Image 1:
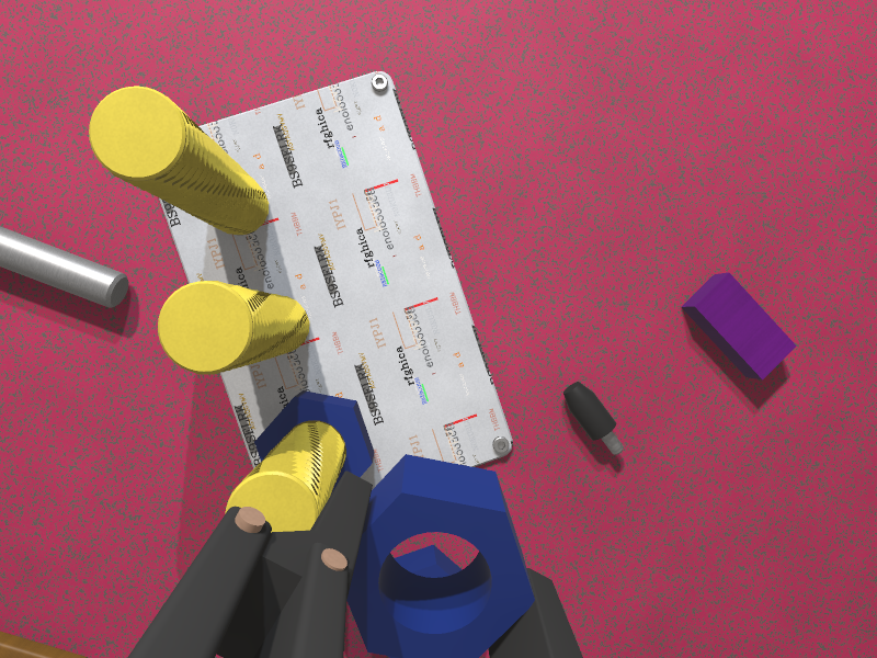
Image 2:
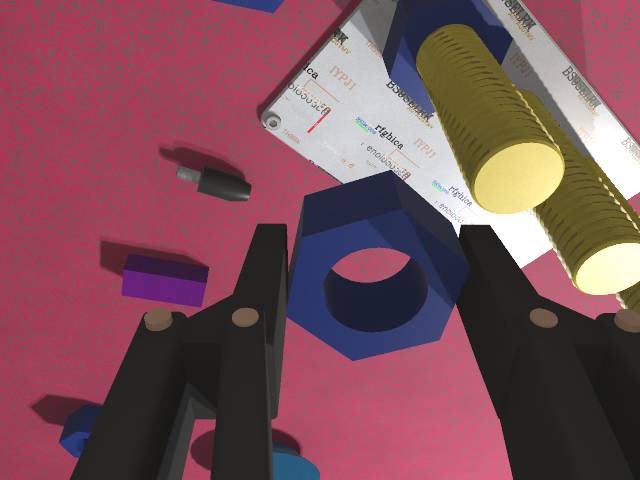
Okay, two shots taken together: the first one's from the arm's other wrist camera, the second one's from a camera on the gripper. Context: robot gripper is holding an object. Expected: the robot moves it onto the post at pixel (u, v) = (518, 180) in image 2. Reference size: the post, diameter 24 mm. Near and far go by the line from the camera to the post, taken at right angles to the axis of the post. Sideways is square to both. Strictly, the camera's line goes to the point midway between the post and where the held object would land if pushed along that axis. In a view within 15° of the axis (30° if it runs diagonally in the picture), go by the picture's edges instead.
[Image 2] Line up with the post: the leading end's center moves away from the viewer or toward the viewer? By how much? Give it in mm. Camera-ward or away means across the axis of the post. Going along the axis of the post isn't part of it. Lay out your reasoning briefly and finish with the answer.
Image 2: leading end at (368, 245), post at (518, 180)
Image 1: leading end at (434, 533), post at (271, 518)
Let g be the gap along the axis, d the offset away from image 2's camera, and s the offset to the right in image 2
s ≈ -40.7 mm
In image 2 it looks -3.2 mm out along the axis: 0.67 g + 0.73 d + 0.16 s = -3.2
In image 1 it looks -16.5 mm out along the axis: 0.36 g - 0.84 d + 0.41 s = -16.5
Solving: g = 3.5 mm, d = 1.3 mm
Answer: toward, 1.3 mm

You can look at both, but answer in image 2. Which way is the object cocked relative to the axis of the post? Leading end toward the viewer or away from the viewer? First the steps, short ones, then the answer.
Leading end at (368, 245)
20 mm back along its center line: (374, 291)
If it were straight, that would be at (377, 302)
The difference has a component of 10.9 px toward the viewer
At about 2.94 px/mm, that's 10.9 / 2.94 = 3.7 mm
Its rear end leans asin(3.7 / 20) = 11° that way, so its leading end points away from the viewer
Answer: away

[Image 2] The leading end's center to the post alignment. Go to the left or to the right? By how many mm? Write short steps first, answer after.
Leading end at (368, 245), post at (518, 180)
Gap along the axis ≈ 3.9 mm
Pushed straight on, it lands at (366, 235)
Its miss has a component of 161.2 px to the left
Scale that way ≈ 3.96 px/mm
Offset = 161.2 / 3.96 = 40.7 mm
Answer: right, 40.7 mm

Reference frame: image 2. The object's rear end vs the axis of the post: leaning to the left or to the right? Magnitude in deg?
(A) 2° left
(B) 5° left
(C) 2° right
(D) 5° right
C
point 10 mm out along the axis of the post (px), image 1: (262, 532)
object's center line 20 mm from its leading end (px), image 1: (435, 582)
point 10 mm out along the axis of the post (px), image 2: (532, 205)
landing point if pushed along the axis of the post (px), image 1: (433, 528)

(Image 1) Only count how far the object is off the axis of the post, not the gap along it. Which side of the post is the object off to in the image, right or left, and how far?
Right, 40.4 mm
